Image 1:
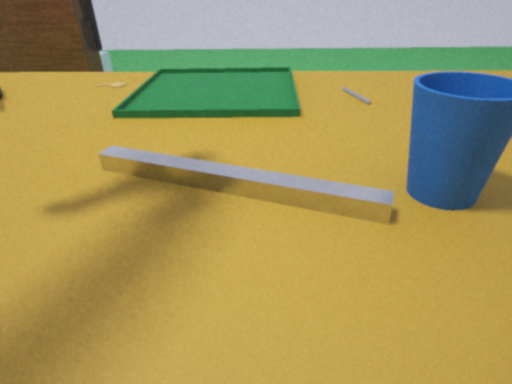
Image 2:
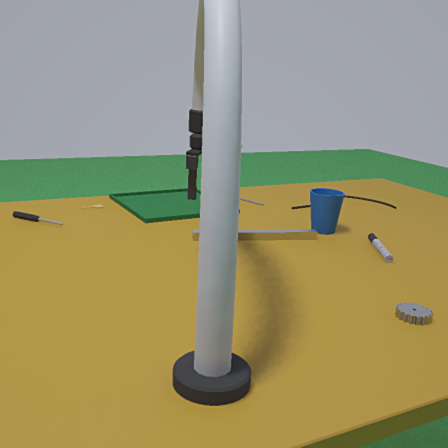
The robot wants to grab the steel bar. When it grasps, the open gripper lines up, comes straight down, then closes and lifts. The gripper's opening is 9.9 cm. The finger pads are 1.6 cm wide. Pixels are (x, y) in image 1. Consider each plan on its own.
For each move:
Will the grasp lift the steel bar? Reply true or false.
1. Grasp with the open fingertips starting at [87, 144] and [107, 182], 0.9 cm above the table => false
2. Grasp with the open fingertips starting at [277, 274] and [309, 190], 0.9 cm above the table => false
